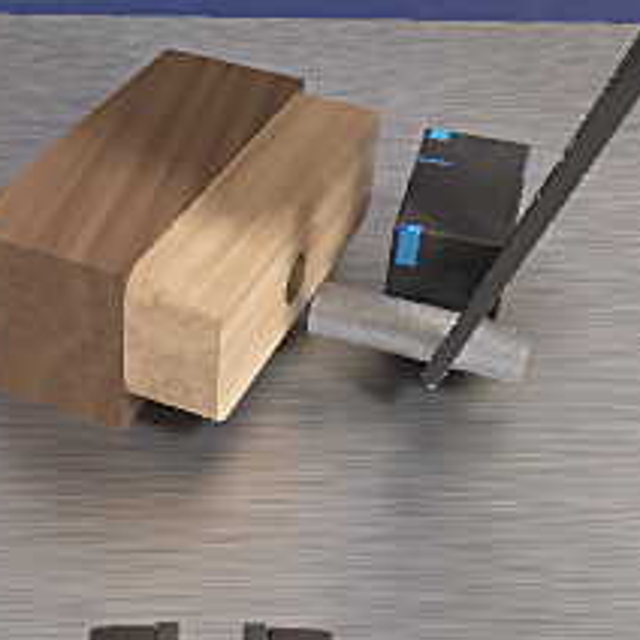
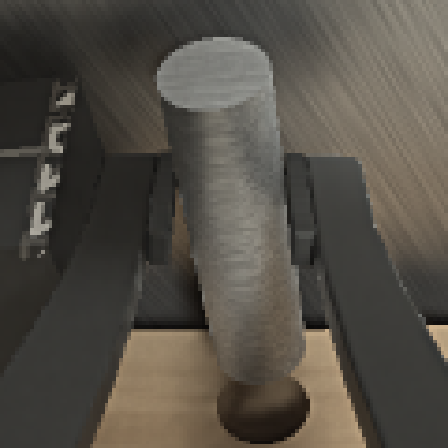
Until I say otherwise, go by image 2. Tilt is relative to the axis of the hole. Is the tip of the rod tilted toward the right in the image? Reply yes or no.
yes

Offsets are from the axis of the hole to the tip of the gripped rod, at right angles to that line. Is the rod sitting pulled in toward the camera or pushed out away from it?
Pushed out away from the camera, 6 mm.

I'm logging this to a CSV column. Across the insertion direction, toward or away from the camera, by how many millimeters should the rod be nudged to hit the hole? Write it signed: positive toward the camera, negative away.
6
